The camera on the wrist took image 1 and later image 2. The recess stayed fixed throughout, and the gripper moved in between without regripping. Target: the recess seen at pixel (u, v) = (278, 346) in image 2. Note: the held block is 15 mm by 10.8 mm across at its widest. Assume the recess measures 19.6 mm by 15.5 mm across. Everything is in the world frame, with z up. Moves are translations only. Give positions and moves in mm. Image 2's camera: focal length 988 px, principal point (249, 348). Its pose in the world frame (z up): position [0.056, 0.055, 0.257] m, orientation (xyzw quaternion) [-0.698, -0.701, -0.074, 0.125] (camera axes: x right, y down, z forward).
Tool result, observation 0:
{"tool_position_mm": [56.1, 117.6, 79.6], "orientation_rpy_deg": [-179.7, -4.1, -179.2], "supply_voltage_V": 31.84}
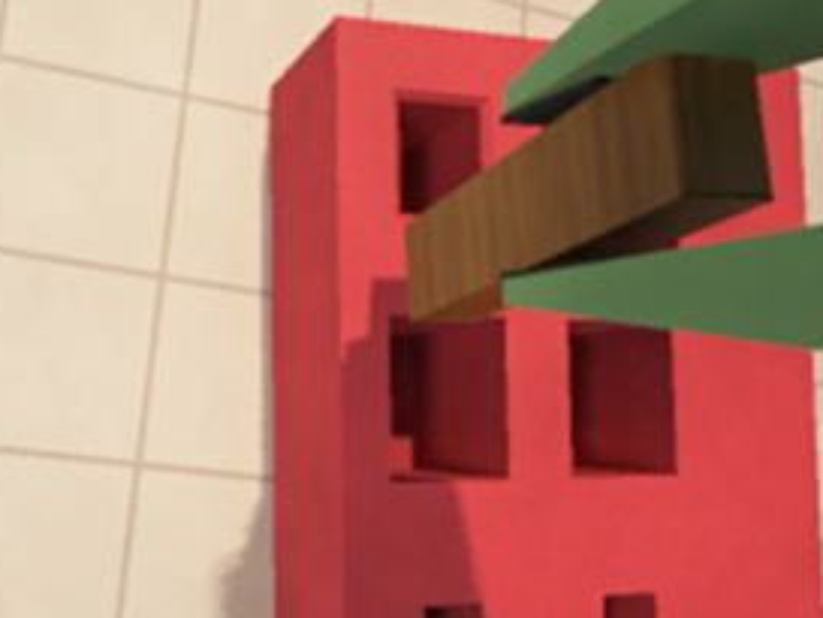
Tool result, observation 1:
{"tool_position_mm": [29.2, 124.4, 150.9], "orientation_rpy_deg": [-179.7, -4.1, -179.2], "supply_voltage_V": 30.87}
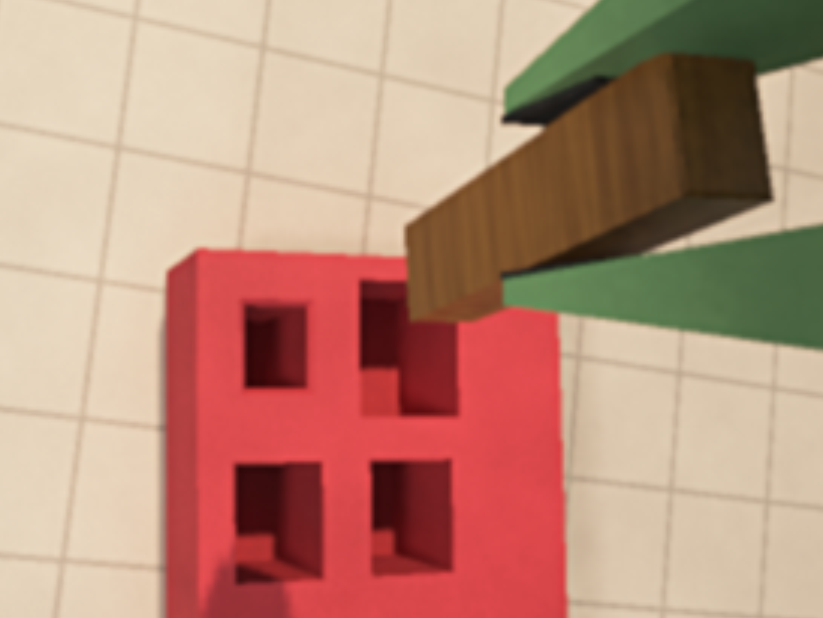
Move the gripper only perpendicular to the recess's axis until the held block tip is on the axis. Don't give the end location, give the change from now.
[5.1, 0.6, 0.0]

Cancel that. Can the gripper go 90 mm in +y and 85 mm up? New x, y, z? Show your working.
Now at [29.2, 124.4, 150.9]
Move by [0.0, 90.0, 85.0]
x: 29.2 + 0.0 = 29.2
y: 124.4 + 90.0 = 214.4
z: 150.9 + 85.0 = 235.9
Answer: [29.2, 214.4, 235.9]

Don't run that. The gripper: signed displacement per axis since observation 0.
[-26.9, 6.8, 71.3]
